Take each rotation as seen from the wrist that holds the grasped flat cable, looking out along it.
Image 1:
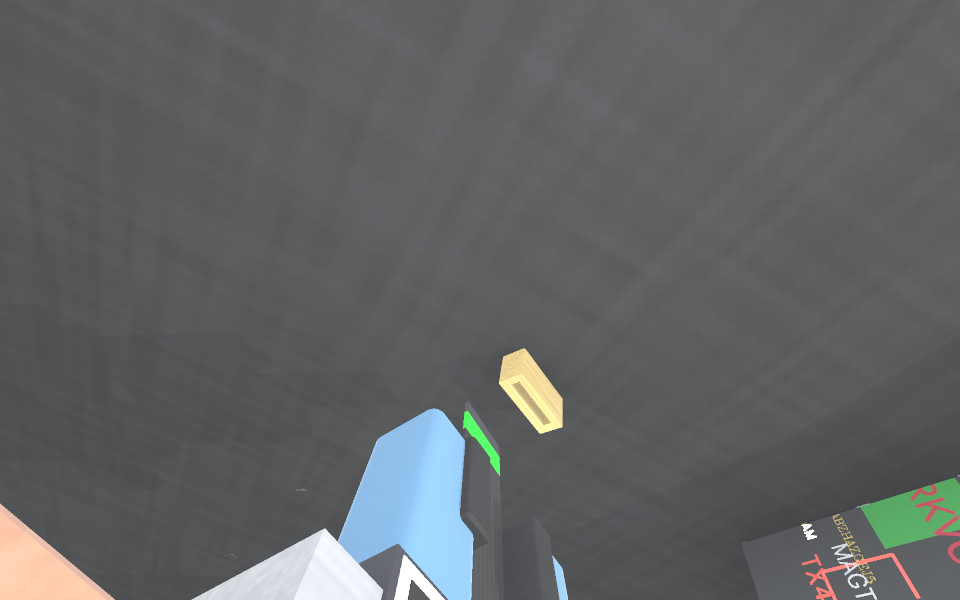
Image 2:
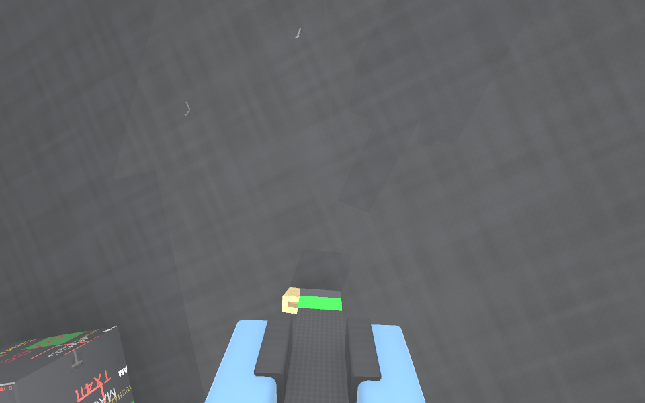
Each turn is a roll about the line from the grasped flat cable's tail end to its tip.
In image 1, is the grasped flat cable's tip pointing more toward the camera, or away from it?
away
